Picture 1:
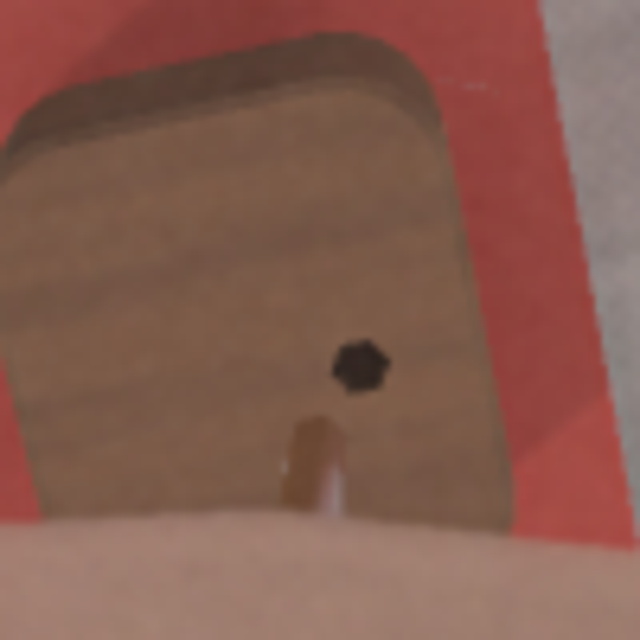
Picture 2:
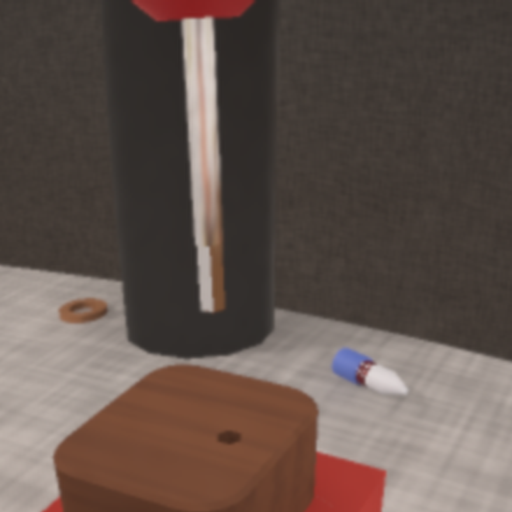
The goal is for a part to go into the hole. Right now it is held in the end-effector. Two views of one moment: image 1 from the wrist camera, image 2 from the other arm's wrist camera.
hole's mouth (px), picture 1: (360, 367)
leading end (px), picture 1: (317, 442)
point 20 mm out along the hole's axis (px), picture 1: (366, 452)
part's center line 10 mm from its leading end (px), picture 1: (313, 489)
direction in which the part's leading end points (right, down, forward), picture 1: [0.03, -0.35, 0.94]
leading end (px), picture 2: (213, 308)
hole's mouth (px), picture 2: (229, 437)
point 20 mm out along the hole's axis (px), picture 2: (226, 317)
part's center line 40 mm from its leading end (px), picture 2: (198, 26)
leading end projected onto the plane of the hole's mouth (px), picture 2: (217, 428)
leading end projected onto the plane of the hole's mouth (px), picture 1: (315, 356)
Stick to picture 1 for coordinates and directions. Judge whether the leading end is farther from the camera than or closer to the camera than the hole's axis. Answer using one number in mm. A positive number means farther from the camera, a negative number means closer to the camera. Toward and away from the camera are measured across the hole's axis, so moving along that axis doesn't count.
-1.0
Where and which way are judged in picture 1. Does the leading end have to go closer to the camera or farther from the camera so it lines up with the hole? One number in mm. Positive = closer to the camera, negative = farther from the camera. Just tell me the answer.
-1.0
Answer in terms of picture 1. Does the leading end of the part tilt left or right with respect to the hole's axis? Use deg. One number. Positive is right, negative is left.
2
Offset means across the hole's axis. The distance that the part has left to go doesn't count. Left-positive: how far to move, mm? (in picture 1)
-3.1 mm
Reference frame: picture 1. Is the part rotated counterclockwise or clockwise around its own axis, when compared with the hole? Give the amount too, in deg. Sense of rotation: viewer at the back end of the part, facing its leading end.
Hard to tell from this view: probably between 21° clockwise and 7° counterclockwise. I'd look again from closer, or from another side.
